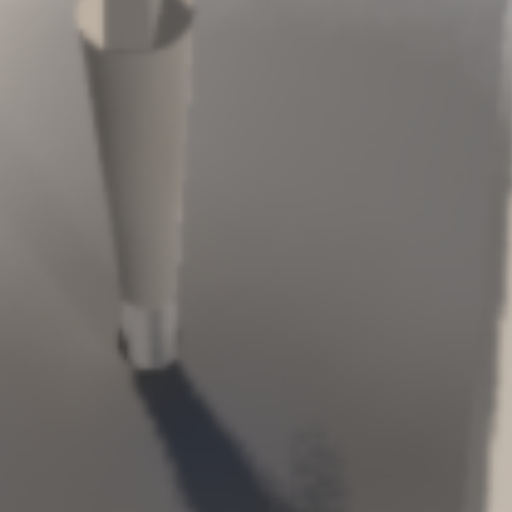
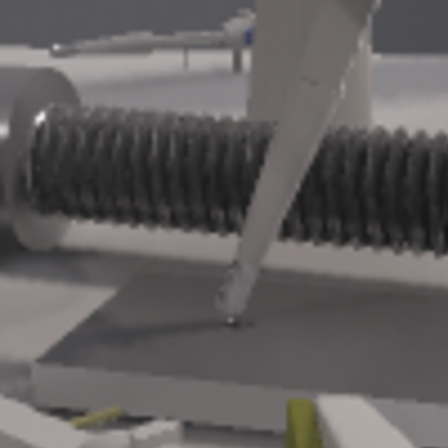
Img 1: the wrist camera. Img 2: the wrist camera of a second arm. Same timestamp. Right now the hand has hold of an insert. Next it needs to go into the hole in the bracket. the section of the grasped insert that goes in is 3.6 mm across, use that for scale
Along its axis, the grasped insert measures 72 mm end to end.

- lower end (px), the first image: (151, 350)
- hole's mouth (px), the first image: (148, 340)
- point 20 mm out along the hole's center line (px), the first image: (168, 240)
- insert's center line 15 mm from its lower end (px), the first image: (144, 204)
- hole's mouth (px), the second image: (237, 323)
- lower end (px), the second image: (228, 309)
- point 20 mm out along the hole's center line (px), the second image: (239, 174)
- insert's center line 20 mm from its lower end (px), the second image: (284, 168)
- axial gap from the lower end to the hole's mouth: 1.9 mm
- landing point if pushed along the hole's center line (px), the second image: (228, 323)
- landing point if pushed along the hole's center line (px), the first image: (149, 358)
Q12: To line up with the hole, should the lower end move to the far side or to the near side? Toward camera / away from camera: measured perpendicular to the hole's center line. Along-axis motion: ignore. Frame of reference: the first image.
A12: far side
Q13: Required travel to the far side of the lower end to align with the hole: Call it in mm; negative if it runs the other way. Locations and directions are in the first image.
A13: +1.2
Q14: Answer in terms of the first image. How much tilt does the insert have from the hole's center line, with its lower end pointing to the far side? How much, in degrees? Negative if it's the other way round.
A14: -19
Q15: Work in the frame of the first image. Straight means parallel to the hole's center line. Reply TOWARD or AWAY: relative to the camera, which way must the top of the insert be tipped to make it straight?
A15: TOWARD
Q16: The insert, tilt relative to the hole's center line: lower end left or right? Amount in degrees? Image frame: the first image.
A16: right, 9°
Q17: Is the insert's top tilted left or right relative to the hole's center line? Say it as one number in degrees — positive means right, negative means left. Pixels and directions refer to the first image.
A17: -9
